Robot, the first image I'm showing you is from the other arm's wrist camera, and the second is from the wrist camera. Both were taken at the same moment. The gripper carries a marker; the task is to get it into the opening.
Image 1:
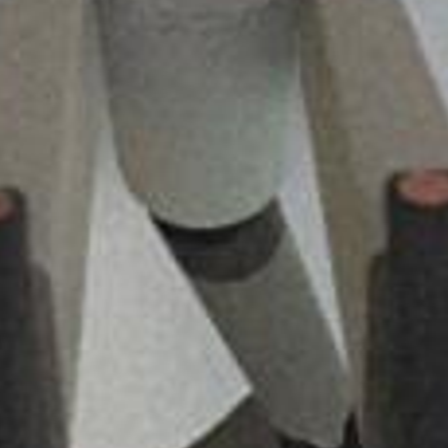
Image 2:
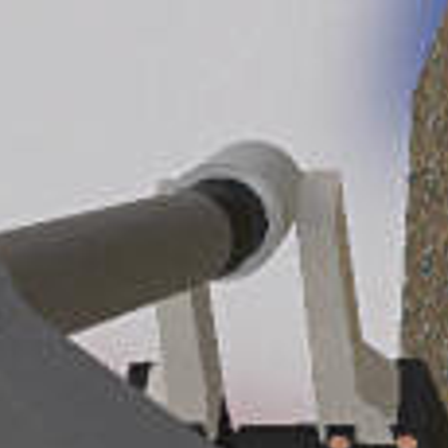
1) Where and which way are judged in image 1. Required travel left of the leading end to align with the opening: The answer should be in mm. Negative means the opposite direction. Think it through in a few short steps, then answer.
Leading end at (205,187), opening at (203,148)
Gap along the axis ≈ 11.1 mm
Pushed straight in, it lands at (203,148)
Its miss has a component of 0.0 px left
Scale that way ≈ 7.12 px/mm
Offset = 0.0 / 7.12 = 0.0 mm
Answer: 0.0
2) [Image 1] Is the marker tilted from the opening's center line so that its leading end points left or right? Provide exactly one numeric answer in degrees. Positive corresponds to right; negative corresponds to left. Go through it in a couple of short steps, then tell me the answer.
Leading end at (205,187)
50 mm back along its center line: (266,310)
If it were straight, that would be at (210,328)
The difference has a component of 56.3 px right
At about 5.66 px/mm, that's 56.3 / 5.66 = 9.9 mm
Its tail end leans asin(9.9 / 50) = 11° that way, so its leading end points left
Answer: -11
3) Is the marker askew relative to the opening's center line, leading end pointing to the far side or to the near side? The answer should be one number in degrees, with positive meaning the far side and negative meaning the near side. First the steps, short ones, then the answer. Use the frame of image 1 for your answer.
Leading end at (205,187)
50 mm back along its center line: (266,310)
If it were straight, that would be at (210,328)
The difference has a component of 13.4 px to the far side
At about 5.32 px/mm, that's 13.4 / 5.32 = 2.5 mm
Its tail end leans asin(2.5 / 50) = 3° that way, so its leading end points to the near side
Answer: -3
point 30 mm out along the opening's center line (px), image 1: (207,247)
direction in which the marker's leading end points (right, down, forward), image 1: [-0.23, -0.52, -0.82]
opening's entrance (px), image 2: (219,222)
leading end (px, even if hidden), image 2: (211,230)
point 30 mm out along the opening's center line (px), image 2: (195,247)
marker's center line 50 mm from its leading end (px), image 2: (105,263)
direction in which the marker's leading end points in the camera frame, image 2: [0.56, -0.15, 0.82]
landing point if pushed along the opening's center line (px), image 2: (219,222)
